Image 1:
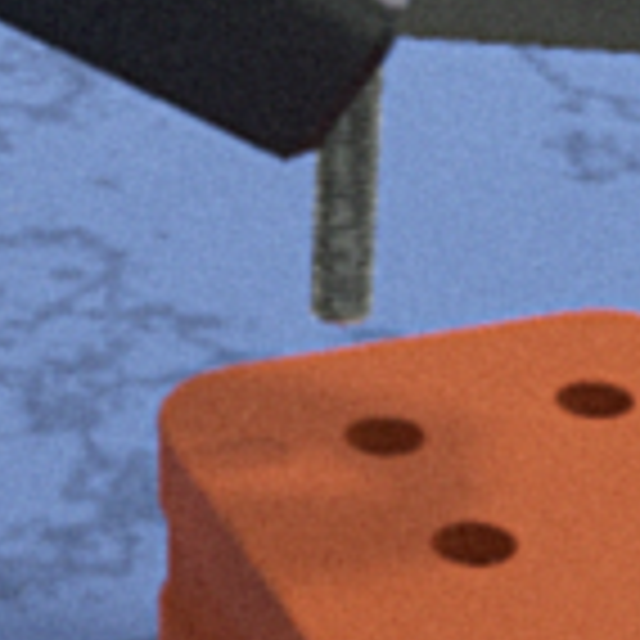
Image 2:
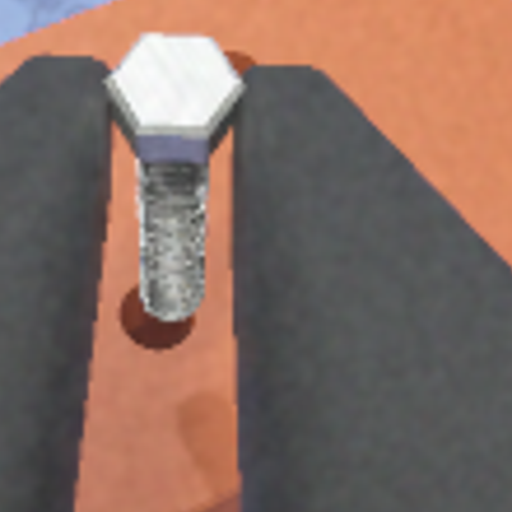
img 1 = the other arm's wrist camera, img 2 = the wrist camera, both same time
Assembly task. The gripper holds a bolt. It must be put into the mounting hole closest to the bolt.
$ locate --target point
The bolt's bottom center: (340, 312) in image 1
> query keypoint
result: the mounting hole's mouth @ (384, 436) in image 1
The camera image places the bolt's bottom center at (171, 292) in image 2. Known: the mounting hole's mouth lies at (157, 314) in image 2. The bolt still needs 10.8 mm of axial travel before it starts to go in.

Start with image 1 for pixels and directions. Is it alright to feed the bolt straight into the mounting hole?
Not yet. Move the bolt 3.8 mm to the right and 0.7 mm away from the viewer. Then slide it straight in.
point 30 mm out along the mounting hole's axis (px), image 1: (402, 68)
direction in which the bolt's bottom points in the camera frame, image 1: [-0.01, 0.84, 0.54]
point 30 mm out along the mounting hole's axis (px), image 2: (164, 111)
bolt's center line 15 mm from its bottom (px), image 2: (173, 189)
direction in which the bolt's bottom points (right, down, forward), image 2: [0.01, 0.66, 0.75]
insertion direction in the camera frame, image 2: [-0.01, 0.65, 0.76]
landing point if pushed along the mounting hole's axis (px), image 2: (168, 356)
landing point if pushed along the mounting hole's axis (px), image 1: (336, 438)
